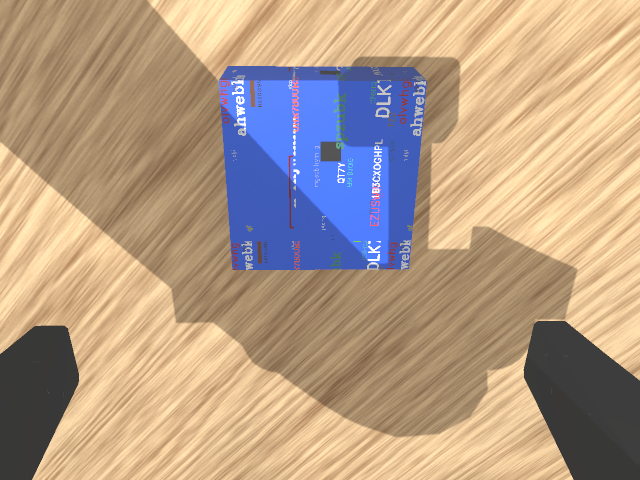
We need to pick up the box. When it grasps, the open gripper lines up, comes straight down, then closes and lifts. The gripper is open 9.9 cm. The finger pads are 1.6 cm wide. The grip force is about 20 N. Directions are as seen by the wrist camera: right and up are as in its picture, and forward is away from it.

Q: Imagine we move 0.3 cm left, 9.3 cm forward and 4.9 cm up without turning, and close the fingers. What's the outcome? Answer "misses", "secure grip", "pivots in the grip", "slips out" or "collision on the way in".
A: secure grip
